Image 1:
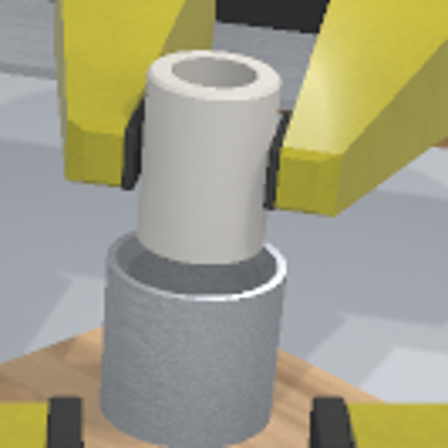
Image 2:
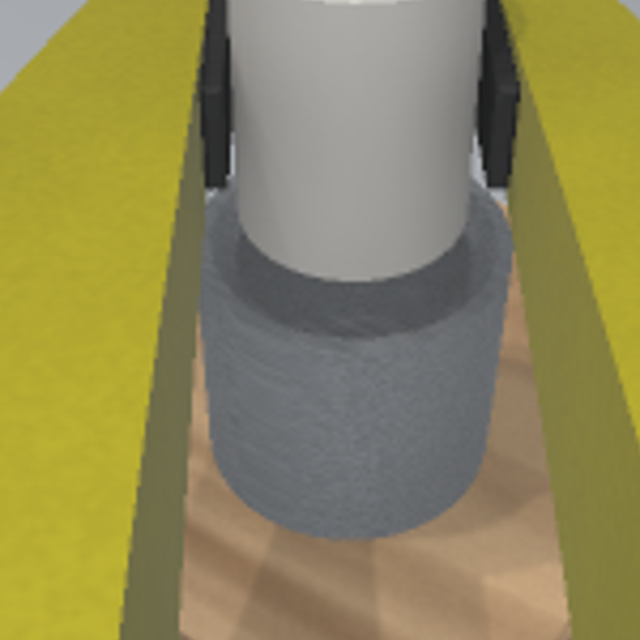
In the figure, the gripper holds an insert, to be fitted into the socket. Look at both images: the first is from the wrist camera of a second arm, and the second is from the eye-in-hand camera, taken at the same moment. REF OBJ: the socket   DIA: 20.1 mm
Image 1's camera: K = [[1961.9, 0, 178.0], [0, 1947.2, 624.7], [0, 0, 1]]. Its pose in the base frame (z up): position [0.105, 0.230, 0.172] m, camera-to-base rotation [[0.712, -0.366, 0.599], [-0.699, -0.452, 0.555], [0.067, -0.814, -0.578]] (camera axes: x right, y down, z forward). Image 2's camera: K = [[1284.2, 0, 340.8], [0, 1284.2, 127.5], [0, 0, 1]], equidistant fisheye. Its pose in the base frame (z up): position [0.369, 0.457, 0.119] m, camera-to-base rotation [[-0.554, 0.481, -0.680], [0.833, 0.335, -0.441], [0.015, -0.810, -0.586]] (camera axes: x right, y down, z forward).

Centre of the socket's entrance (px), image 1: (197, 260)
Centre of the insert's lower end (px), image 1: (200, 237)
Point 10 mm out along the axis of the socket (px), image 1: (202, 197)
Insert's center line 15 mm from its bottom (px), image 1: (208, 140)
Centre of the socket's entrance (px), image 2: (354, 236)
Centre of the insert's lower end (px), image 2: (352, 203)
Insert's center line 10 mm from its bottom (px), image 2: (354, 102)
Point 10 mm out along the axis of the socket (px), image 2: (356, 140)
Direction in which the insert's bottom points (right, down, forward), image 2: [-0.01, 0.81, 0.59]
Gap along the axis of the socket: 4 mm
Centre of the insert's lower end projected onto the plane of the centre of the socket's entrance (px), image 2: (351, 237)
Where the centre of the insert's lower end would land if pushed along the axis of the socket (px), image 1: (198, 260)
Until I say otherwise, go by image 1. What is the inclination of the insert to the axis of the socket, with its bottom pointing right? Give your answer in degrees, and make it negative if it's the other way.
0
